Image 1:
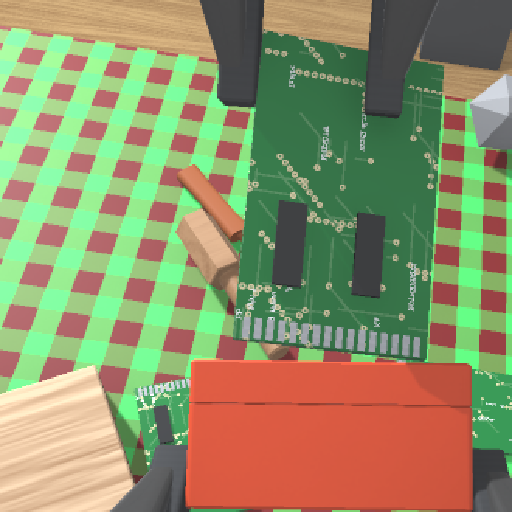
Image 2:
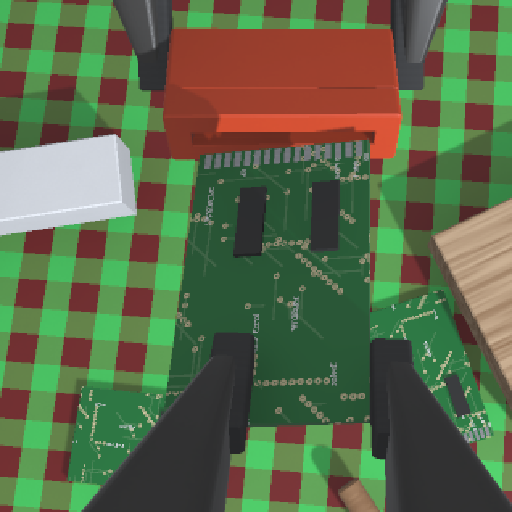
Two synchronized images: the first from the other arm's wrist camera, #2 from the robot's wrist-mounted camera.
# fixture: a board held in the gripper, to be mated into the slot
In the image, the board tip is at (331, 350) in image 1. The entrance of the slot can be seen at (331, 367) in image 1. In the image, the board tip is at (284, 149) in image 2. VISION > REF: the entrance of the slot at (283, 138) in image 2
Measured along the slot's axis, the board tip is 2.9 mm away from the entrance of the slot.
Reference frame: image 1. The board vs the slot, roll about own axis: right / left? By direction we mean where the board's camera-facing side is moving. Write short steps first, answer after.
Across its tip, its midline runs from (232, 339) to (424, 361)
Matched to the slot, that would run from (233, 342) to (429, 358)
So it's rolled about 12° right
So: Right
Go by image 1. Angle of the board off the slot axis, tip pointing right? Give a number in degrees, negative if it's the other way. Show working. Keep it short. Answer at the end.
Tip at (331, 350)
50 mm back along its center line: (352, 80)
If it were straight, that would be at (335, 79)
The difference has a component of 17.3 px right
At about 5.49 px/mm, that's 17.3 / 5.49 = 3.2 mm
Its back end leans asin(3.2 / 50) = 4° that way, so its tip points left
So: -4
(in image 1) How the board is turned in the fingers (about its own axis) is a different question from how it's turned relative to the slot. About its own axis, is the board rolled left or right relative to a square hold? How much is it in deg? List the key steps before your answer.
Across its tip, its midline runs from (232, 339) to (424, 361)
Square in the fingers, that would run from (233, 342) to (429, 358)
So it's rolled about 12° right
So: 12 degrees right
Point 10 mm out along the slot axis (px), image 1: (332, 310)
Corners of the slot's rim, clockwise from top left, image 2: (190, 133), (374, 132), (373, 144), (193, 145)
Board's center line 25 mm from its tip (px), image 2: (276, 258)
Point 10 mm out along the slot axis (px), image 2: (283, 179)
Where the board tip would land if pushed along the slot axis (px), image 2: (283, 137)
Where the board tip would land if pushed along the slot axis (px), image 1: (331, 366)
